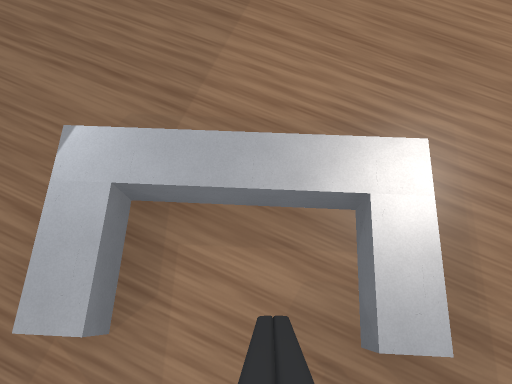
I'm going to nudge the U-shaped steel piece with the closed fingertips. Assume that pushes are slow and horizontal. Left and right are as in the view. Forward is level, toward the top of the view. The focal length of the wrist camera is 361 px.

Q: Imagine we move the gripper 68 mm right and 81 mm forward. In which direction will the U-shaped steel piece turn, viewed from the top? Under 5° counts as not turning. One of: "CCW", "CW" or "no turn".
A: CCW
